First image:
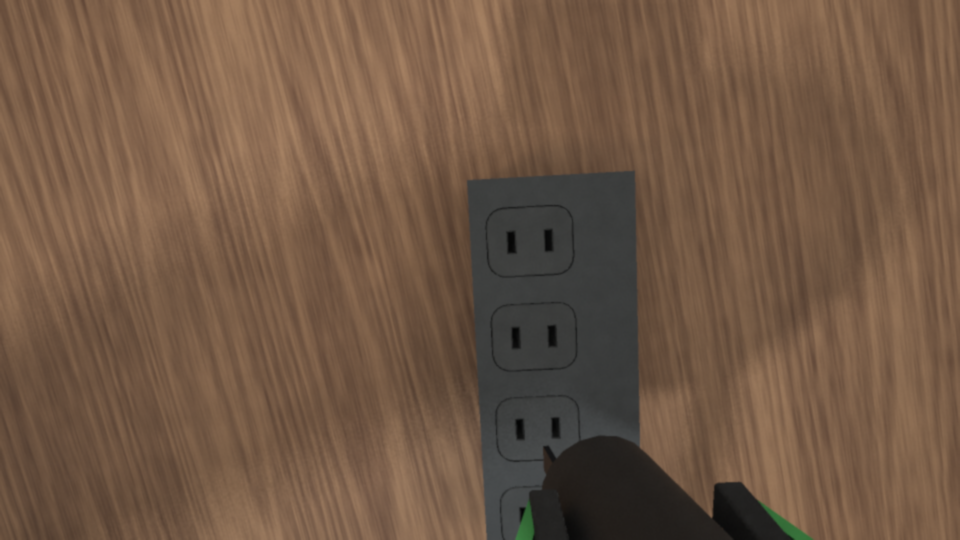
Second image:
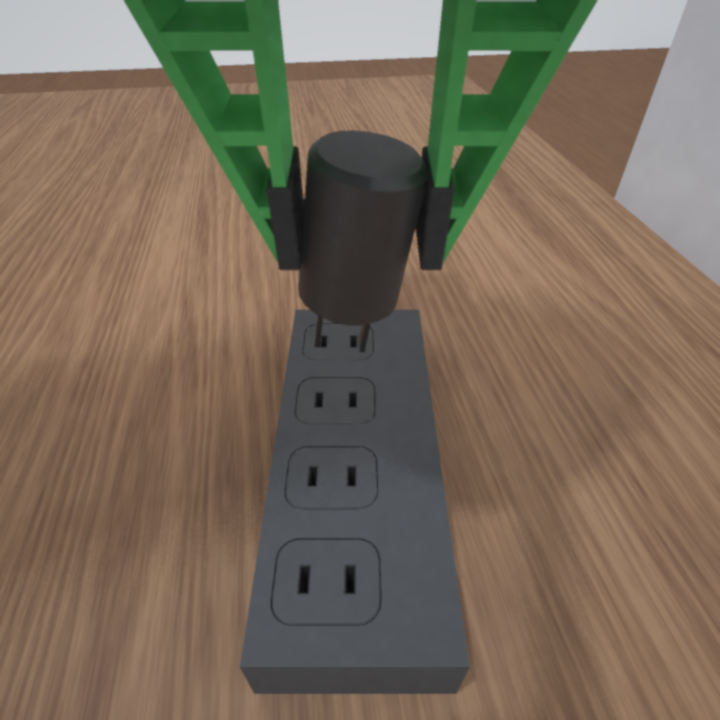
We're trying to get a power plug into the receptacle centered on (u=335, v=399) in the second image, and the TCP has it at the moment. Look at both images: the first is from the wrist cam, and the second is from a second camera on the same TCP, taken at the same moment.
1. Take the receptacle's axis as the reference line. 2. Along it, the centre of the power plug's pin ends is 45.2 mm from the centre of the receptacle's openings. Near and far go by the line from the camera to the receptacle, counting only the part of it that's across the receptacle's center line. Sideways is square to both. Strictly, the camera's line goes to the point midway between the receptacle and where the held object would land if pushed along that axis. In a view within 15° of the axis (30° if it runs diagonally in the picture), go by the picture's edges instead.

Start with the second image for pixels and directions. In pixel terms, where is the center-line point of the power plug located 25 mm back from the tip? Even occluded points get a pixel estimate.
(351,270)
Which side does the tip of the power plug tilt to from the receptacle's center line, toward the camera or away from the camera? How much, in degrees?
1° away
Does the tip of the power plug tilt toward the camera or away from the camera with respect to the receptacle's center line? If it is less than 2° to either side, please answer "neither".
neither
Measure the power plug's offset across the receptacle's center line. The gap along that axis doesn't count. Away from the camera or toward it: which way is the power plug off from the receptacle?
toward
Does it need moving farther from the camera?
Yes.
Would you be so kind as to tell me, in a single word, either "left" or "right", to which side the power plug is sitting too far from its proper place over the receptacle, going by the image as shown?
right
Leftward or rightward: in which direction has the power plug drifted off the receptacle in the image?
Rightward
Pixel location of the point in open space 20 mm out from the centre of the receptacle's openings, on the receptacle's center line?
(333,361)
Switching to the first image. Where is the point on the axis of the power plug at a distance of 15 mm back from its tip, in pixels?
(593,488)
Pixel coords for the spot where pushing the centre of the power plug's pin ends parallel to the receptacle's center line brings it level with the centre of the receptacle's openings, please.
(545,389)
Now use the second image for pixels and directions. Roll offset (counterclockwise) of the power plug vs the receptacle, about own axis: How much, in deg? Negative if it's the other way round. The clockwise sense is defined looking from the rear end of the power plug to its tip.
0
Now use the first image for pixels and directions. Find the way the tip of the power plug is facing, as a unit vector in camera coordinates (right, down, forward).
[-0.13, -0.10, 0.99]
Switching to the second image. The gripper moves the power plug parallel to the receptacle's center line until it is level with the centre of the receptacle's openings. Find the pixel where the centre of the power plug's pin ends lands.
(343,440)
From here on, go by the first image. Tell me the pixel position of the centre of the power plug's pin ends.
(570,454)
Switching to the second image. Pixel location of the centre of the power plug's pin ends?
(339,343)
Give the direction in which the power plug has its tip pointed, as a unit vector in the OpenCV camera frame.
[-0.14, 0.72, 0.68]
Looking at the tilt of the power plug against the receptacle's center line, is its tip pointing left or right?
Left
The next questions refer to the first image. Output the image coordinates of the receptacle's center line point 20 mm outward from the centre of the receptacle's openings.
(541,352)
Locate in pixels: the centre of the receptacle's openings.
(534,337)
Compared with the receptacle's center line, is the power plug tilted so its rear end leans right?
Yes
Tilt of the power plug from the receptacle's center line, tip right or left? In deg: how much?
8° left
